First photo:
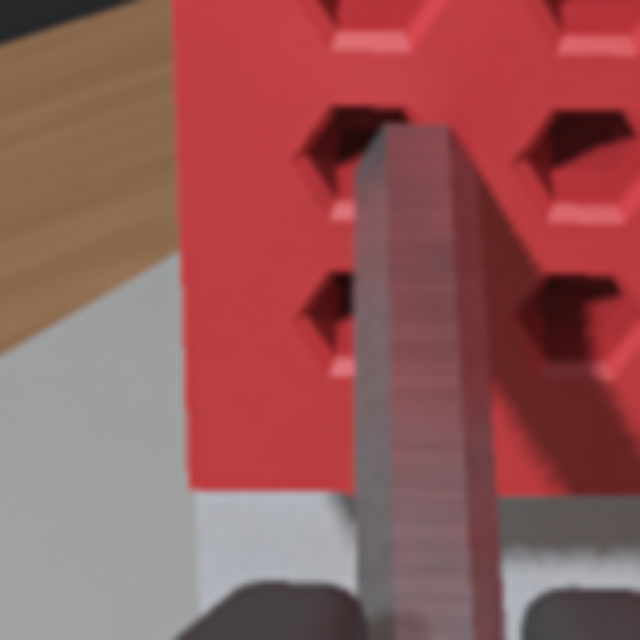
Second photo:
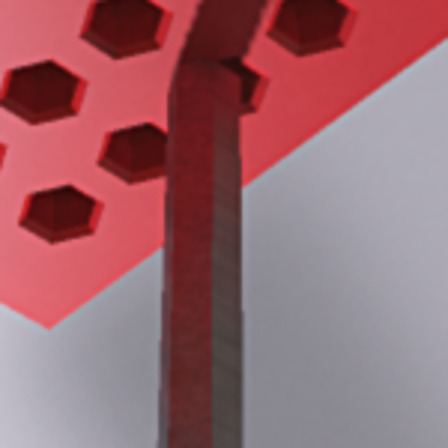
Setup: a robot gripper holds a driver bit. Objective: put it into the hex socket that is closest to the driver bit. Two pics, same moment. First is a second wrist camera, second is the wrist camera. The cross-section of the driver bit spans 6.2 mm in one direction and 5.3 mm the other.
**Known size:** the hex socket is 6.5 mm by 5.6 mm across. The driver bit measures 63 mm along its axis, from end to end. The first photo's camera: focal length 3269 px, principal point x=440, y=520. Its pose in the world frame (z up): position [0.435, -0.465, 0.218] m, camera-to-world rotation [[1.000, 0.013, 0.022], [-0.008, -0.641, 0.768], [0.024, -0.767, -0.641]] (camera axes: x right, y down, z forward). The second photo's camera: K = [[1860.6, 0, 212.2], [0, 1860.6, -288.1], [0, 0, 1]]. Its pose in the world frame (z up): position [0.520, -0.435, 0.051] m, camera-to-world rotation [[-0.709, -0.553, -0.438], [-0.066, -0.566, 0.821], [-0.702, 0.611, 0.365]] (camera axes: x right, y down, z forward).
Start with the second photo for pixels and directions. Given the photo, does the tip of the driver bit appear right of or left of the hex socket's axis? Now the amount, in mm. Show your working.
Tip at x=204, y=80, hex socket at x=224, y=89
Gap along the axis ≈ 0.4 mm
Pushed straight in, it lands at x=203, y=77
Its miss has a component of 19.2 px left
Scale that way ≈ 12.11 px/mm
Offset = 19.2 / 12.11 = 1.6 mm
=> left, 1.6 mm
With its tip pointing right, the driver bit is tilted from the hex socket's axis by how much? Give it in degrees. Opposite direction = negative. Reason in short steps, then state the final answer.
Tip at x=204, y=80
30 mm back along its center line: x=200, y=412
If it were straight, that would be at x=231, y=397
The difference has a component of 32.0 px left
At about 14.46 px/mm, that's 32.0 / 14.46 = 2.2 mm
Its tail end leans asin(2.2 / 30) = 4° that way, so its tip points right
=> 4
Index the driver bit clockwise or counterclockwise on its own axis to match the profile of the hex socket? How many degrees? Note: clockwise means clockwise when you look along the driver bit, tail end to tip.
0°
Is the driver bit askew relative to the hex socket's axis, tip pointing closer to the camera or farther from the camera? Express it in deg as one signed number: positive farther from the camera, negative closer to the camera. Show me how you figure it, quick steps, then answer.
If it were straight, the driver bit would be seen about 46° from end-on
It's seen about 49° from end-on
Its tail end leans 49 - 46 = 3° farther from the camera, so its tip points closer to the camera
=> -3
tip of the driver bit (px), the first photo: x=415, y=166
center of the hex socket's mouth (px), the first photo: x=369, y=163
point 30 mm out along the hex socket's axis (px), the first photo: x=363, y=547
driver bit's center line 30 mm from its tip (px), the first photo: x=426, y=503
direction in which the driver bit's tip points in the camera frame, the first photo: [-0.02, -0.57, 0.82]
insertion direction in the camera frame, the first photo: [-0.01, -0.64, 0.77]
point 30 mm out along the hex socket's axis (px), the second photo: x=255, y=405
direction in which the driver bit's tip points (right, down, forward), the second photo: [0.00, -0.61, 0.79]
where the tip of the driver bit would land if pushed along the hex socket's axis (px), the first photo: x=415, y=162
